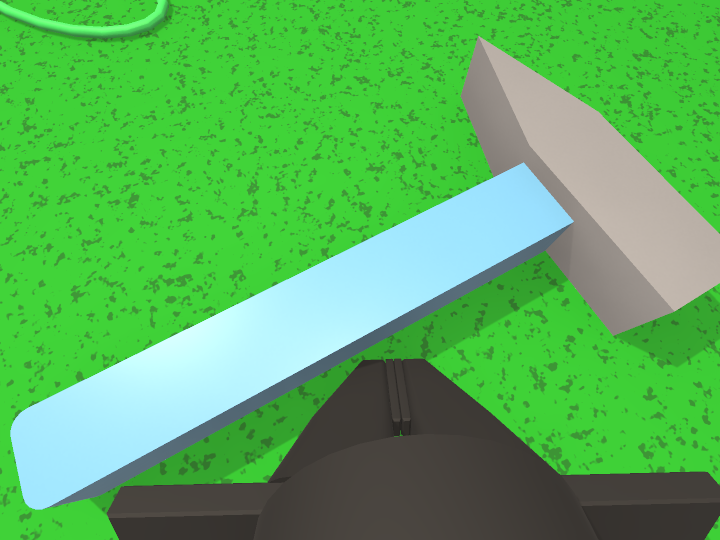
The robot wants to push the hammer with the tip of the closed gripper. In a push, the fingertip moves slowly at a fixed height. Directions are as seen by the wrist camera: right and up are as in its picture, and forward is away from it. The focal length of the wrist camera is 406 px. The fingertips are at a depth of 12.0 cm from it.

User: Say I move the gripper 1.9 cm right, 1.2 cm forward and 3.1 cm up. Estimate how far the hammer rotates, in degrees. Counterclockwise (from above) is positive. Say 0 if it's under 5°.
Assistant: -14
